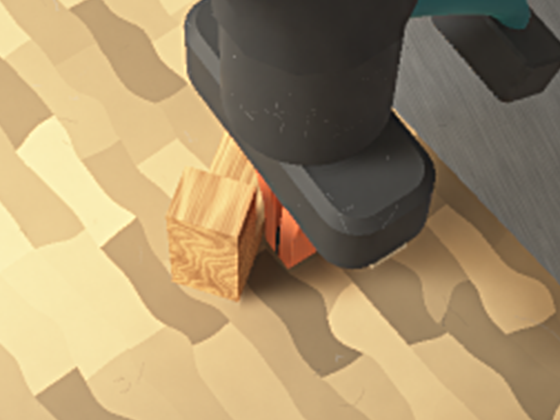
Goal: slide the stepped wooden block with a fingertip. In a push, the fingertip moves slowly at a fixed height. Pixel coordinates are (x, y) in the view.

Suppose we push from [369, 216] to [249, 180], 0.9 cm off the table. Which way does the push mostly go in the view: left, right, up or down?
left

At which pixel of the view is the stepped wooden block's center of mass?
[224, 215]

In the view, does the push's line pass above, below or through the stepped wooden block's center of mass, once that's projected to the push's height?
Above it

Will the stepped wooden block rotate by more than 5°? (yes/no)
yes
